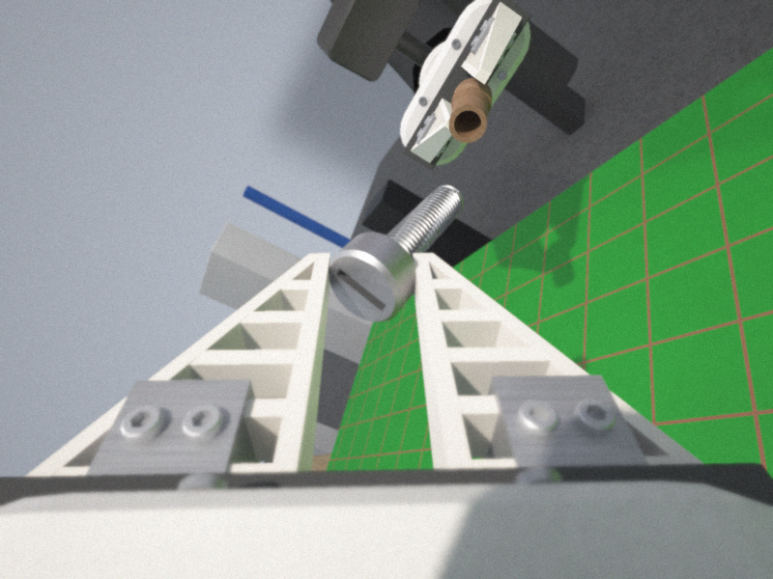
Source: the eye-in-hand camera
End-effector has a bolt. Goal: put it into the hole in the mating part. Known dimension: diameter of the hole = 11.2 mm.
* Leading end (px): (448, 200)
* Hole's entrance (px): (467, 124)
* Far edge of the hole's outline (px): (464, 137)
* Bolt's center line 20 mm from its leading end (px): (417, 231)
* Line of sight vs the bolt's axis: 33.9 degrees
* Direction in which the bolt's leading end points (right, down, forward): [0.49, -0.55, 0.68]
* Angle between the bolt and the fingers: 31.4 degrees
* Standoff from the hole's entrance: 71.2 mm
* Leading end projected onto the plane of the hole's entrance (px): (464, 122)
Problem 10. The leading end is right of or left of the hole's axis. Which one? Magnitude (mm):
1.4 mm left
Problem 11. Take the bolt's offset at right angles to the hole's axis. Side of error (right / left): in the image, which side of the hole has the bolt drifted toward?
Left
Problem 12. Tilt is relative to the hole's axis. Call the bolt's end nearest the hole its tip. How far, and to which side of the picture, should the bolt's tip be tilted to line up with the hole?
17.9° to the left
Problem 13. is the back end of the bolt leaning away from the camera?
yes
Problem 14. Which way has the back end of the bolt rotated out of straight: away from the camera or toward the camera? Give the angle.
Away from the camera, 2.2°
